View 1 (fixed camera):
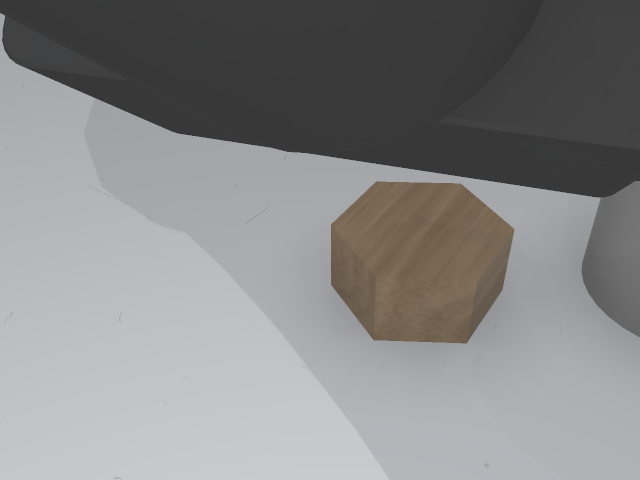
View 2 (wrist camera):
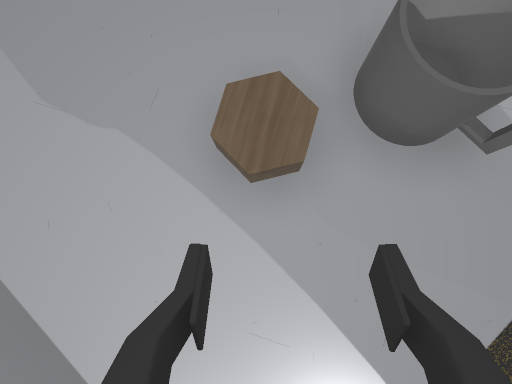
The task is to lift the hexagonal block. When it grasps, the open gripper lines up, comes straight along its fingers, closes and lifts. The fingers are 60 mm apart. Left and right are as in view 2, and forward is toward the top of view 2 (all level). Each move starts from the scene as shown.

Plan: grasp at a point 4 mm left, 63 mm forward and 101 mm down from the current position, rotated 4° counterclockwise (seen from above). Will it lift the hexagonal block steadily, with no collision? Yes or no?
No

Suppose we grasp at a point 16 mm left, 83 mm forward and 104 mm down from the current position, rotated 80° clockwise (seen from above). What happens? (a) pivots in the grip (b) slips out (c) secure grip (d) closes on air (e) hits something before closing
e

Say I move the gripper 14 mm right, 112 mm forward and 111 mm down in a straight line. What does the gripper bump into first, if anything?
The hexagonal block

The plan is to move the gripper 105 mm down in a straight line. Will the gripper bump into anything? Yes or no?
No

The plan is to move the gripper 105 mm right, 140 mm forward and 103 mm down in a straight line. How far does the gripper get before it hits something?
About 112 mm
